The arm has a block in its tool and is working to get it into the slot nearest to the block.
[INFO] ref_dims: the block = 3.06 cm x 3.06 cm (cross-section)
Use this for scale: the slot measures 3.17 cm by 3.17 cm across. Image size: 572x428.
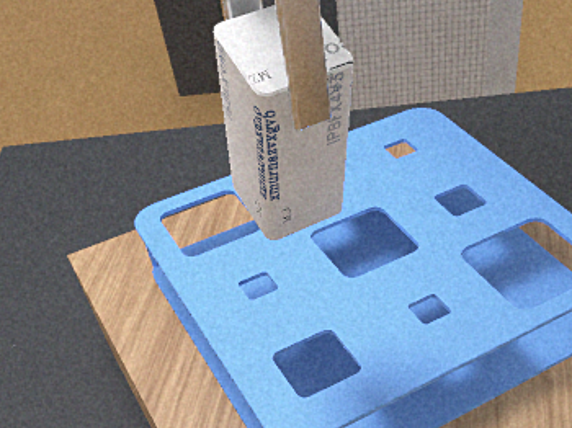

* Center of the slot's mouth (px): (316, 362)
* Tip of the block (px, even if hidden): (287, 196)
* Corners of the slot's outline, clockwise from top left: (269, 355), (330, 327), (364, 369), (301, 400)
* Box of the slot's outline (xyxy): [269, 327, 364, 400]
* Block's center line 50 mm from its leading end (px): (284, 90)
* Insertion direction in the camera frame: [0.04, 0.66, 0.75]
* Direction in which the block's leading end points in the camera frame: [-0.10, 0.44, 0.89]
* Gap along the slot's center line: 90.6 mm
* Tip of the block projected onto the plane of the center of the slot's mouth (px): (315, 364)
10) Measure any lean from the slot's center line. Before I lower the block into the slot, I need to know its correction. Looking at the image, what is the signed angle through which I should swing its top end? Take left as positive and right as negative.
5°
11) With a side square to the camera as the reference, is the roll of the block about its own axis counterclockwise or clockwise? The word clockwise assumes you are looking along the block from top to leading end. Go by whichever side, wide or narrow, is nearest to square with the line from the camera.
Counterclockwise
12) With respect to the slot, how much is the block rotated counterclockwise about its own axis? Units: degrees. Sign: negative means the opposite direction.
0
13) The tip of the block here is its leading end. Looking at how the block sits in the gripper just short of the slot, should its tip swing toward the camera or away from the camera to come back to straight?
Its tip should swing 16° toward the camera.
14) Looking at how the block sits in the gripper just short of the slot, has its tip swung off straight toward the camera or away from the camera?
Its tip has swung 16° away from the camera.
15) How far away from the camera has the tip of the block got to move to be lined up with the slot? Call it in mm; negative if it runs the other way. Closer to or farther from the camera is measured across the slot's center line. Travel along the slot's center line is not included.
1.1
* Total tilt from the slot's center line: 17°
